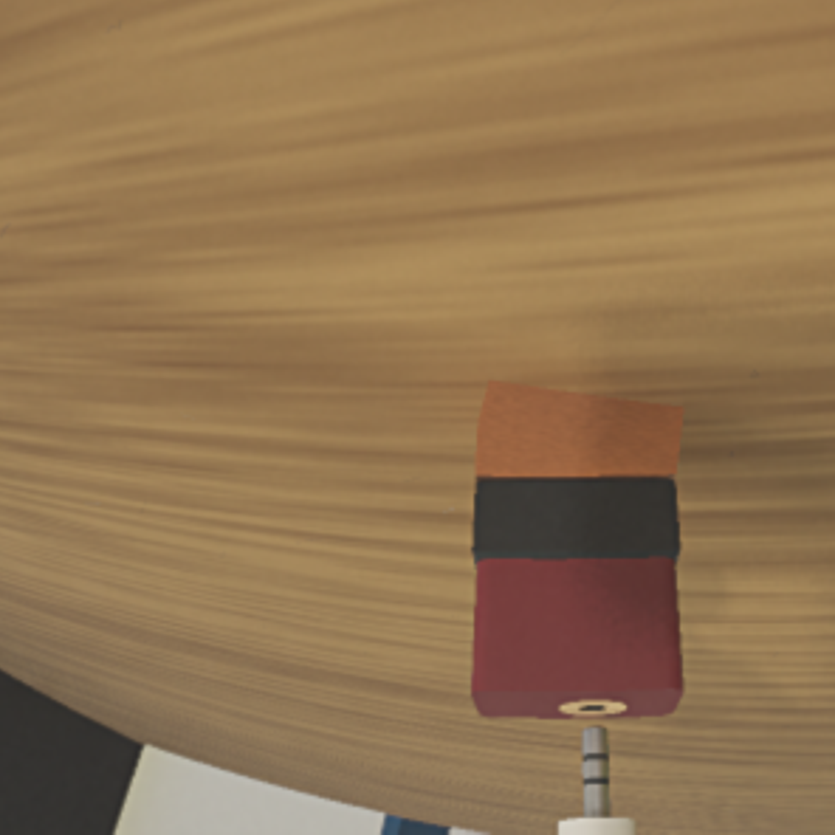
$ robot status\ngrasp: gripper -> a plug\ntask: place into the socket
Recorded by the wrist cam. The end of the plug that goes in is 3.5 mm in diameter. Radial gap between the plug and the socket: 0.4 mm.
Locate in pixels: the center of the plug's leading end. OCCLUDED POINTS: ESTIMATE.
(595, 727)
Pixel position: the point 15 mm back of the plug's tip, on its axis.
(597, 829)
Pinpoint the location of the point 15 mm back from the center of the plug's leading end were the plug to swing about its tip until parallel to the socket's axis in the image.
(597, 830)
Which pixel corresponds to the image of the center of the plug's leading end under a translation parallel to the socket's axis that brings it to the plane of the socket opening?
(594, 704)
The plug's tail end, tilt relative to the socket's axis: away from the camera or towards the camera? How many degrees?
Unclear from this view: probably between 19° towards and 10° away. I'd look again from closer, or from another side.
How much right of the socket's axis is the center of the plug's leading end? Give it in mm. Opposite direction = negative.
0
